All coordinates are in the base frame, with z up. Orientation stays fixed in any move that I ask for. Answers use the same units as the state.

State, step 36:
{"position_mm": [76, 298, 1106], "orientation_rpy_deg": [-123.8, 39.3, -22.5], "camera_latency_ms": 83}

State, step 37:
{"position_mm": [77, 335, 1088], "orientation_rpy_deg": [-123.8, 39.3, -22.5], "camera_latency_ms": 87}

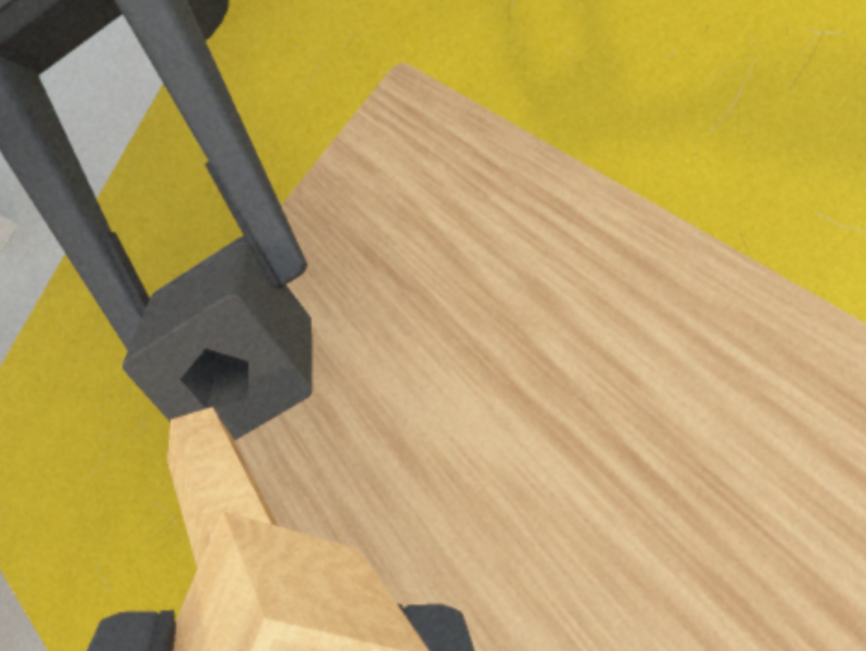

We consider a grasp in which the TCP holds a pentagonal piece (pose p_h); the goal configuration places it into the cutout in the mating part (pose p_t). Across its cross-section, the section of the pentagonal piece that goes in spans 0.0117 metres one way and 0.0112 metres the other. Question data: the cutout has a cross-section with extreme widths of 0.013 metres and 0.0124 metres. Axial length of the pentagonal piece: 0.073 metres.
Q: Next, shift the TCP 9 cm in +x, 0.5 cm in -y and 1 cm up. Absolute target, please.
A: [167, 330, 1098]
